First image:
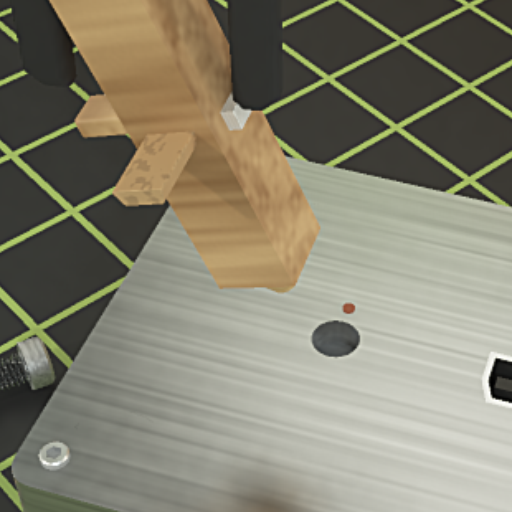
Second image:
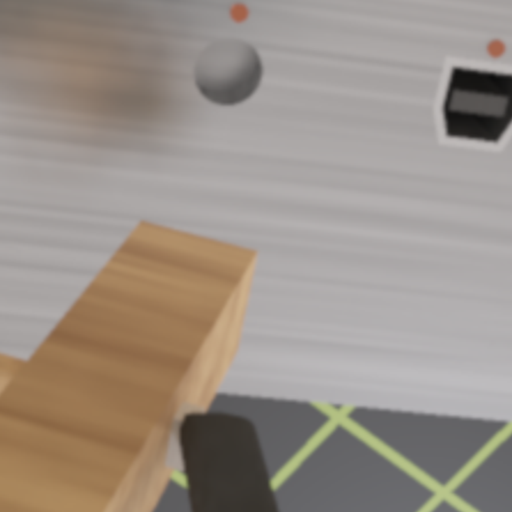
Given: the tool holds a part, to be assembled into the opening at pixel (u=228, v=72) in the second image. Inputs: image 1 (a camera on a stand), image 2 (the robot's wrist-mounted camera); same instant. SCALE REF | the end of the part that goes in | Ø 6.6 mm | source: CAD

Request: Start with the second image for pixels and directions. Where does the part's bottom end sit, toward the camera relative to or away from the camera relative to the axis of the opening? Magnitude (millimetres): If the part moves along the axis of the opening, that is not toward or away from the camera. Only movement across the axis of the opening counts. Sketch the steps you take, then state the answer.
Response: The second image: tip at x=203, y=265, opening at x=228, y=72
The first image: tip at x=284, y=284, opening at x=335, y=338
Let g be the gap along the axis, d the offset away from the second image's camera, and s the offset to the right in the second image
s ≈ -8.9 mm
In the second image it looks 15.9 mm out along the axis: 0.3 g + 0.95 d + 0.09 s = 15.9
In the first image it looks 7.3 mm out along the axis: 0.66 g - 0.74 d + 0.13 s = 7.3
Solving: g = 24.0 mm, d = 10.0 mm
So: away, 10.0 mm

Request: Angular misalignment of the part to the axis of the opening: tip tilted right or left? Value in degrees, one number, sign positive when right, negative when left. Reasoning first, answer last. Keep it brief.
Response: Tip at x=203, y=265
30 mm back along its center line: x=107, y=411
If it were straight, that would be at x=245, y=417
The difference has a component of 128.3 px left
At about 12.55 px/mm, that's 128.3 / 12.55 = 10.2 mm
Its tail end leans asin(10.2 / 30) = 20° that way, so its tip points right
So: +20

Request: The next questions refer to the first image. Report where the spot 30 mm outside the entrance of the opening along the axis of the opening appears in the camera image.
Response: x=337, y=195

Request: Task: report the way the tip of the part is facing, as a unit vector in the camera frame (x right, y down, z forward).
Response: [0.31, 0.70, 0.65]

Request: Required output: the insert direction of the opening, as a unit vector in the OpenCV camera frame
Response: [-0.05, 0.70, 0.71]

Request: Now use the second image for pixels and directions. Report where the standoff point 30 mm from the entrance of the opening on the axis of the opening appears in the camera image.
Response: x=269, y=165

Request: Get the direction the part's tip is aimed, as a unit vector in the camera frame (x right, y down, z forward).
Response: [0.28, -0.44, 0.86]

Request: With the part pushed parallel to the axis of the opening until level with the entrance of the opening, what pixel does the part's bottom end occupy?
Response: x=180, y=180

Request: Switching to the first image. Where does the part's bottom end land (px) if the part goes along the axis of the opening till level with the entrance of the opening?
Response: x=288, y=396

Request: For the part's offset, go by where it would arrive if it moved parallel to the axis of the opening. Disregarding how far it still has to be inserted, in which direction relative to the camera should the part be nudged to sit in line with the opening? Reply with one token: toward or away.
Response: away

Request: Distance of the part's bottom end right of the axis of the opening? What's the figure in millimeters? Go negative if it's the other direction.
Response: -7.3

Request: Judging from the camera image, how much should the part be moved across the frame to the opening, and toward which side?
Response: 7.3 mm toward the right

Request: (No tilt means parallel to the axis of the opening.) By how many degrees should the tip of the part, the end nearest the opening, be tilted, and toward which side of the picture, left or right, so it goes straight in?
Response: 21° to the left
